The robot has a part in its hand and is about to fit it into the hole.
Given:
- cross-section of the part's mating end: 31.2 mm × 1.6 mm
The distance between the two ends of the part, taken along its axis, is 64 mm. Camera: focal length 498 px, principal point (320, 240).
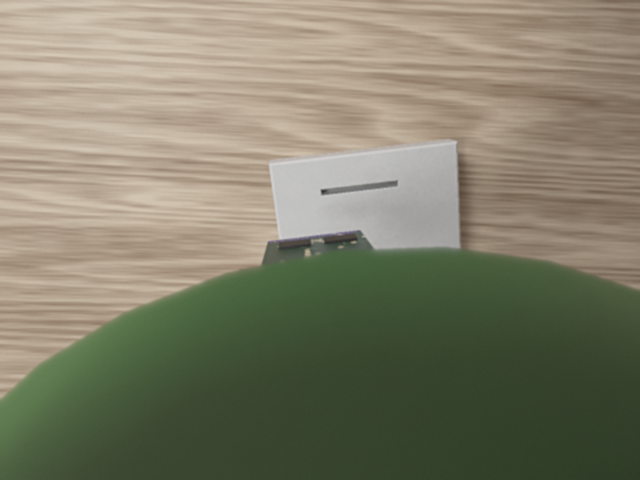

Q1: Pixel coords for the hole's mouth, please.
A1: (359, 188)

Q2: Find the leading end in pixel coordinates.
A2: (314, 237)

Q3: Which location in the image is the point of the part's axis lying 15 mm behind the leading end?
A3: (316, 246)

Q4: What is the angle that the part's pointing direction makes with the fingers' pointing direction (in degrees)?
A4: 7

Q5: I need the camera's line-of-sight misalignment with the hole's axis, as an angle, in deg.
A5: 13

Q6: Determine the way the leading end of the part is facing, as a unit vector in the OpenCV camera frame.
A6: [-0.05, -0.19, 0.98]

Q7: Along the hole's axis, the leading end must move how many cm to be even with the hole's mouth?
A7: Can't tell exactly when looking along the axis: about 3.60 to 5.80 cm. A look from the side would settle it.

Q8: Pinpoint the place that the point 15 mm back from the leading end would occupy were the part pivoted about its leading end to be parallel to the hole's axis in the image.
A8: (316, 250)

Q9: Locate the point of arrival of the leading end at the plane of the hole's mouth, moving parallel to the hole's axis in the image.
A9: (310, 210)

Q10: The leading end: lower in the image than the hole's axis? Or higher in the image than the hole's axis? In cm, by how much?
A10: 0.92 cm lower

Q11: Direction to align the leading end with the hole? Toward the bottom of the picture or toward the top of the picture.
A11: Up

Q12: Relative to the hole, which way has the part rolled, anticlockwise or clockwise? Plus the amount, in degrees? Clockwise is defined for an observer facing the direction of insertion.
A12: 0 degrees

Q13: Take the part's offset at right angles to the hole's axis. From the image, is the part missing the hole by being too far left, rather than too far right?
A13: Yes

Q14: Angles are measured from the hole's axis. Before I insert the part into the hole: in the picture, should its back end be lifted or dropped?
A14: Dropped
